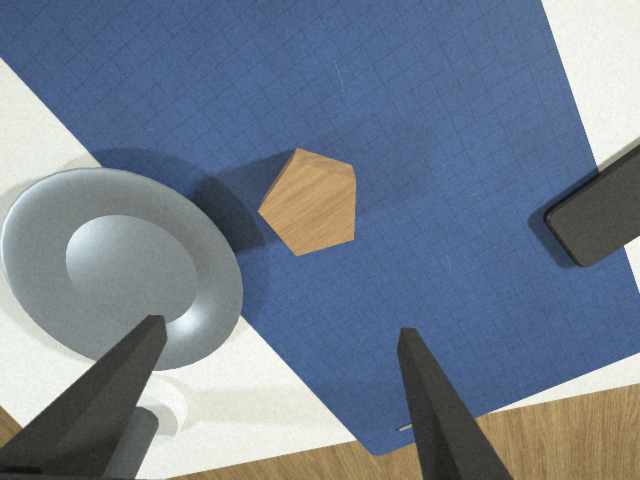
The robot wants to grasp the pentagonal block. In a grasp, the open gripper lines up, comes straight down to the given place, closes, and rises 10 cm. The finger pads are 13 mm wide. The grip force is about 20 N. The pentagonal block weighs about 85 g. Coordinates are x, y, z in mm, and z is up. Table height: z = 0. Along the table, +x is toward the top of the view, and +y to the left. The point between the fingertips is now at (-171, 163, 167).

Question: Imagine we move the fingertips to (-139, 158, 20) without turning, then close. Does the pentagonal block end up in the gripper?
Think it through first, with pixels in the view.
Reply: Open fingertips: (245, 159) and (371, 166)
Their height above the table: 20 mm
Way in: clear.
The fingers overlap it by 21 mm from their tips.
Width at the pads: 51 mm
Once gripped, the pads press on it about 20° from head-on.
Weight: about 85 g
Center of mass: (312, 201), 29 mm horizontally from the middle of where it's gripped
The pads can hold that.
Answer: Yes

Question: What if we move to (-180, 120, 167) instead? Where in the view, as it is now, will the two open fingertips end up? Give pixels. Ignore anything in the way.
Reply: (277, 346) and (503, 357)

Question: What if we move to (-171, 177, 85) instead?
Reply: (197, 237) and (349, 245)

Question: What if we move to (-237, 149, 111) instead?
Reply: (244, 354) and (393, 361)

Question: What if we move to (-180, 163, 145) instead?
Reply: (188, 311) and (387, 321)

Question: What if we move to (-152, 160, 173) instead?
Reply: (156, 296) and (413, 309)

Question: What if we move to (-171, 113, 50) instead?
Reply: (306, 216) and (439, 223)

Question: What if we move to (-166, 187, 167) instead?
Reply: (99, 316) and (336, 328)

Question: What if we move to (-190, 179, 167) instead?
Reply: (133, 363) and (354, 374)
